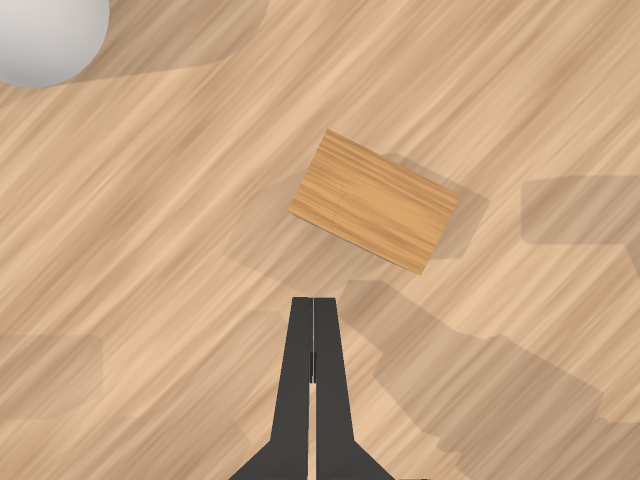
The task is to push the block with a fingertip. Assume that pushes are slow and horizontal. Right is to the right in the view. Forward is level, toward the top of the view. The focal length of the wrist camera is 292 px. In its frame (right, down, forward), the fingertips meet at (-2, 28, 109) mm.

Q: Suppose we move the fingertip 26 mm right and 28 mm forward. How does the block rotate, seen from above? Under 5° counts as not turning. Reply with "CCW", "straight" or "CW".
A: CCW
